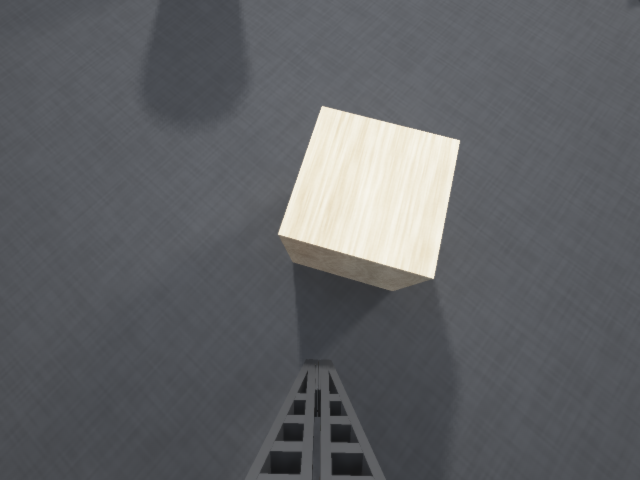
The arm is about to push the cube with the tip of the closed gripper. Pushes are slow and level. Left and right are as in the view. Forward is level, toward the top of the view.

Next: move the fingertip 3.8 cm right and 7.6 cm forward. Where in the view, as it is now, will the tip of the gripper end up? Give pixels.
(387, 221)

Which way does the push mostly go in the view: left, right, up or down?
up

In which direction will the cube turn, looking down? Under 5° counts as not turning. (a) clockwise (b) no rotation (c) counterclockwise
c
